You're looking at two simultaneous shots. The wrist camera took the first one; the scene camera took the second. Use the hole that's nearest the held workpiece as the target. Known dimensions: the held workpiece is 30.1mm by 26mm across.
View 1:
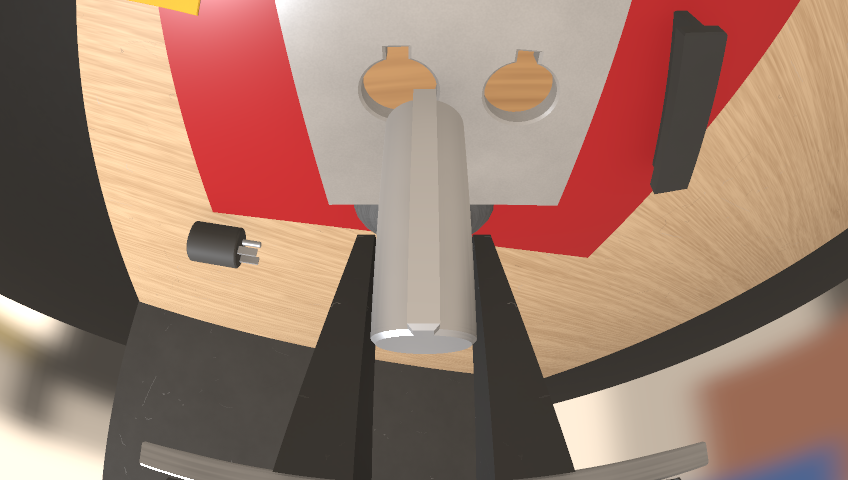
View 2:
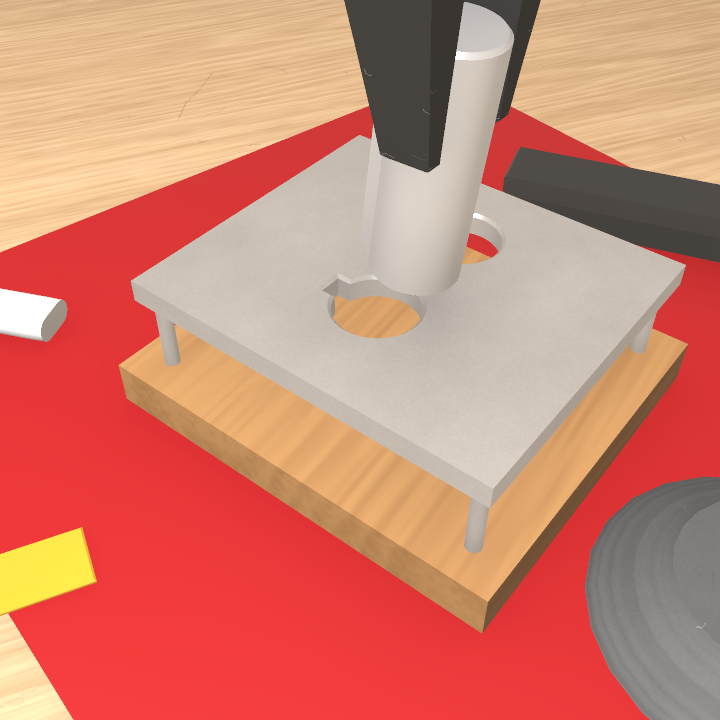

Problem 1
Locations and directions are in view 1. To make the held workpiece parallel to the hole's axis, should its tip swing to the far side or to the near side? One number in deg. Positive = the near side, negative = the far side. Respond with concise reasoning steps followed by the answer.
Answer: If it were straight, the held workpiece would be seen about 39° from end-on
It's seen about 46° from end-on
Its tail end leans 46 - 39 = 7° to the far side, so its tip points to the near side
Final answer: -7
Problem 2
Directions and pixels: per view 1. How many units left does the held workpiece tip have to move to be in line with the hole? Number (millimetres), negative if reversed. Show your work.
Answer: Tip at (424, 125), hole at (398, 92)
Gap along the axis ≈ 11.3 mm
Pushed straight in, it lands at (424, 105)
Its miss has a component of 26.4 px right
Scale that way ≈ 2.86 px/mm
Offset = 26.4 / 2.86 = 9.2 mm
Final answer: 9.2
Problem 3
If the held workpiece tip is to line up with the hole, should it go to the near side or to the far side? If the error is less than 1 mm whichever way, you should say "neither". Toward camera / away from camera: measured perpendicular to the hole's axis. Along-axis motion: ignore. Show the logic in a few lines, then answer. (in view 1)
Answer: View 1: tip at (424, 125), hole at (398, 92)
View 2: tip at (414, 267), hole at (376, 305)
Let g be the gap along the axis, d the offset away from view 1's camera, and s the offset to the right in view 1
s ≈ 9.2 mm
In view 1 it looks 10.5 mm out along the axis: 0.56 g + 0.83 d - 0.05 s = 10.5
In view 2 it looks 10.9 mm out along the axis: 0.77 g - 0.41 d + 0.49 s = 10.9
Solving: g = 11.3 mm, d = 5.6 mm
Final answer: near side
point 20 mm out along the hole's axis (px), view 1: (395, 127)
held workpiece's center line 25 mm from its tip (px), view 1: (424, 185)
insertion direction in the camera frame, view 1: [0.00, -0.83, 0.56]
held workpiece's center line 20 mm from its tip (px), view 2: (424, 210)
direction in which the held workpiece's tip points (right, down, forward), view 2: [-0.09, 0.67, 0.73]
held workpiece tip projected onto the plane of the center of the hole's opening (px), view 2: (412, 298)
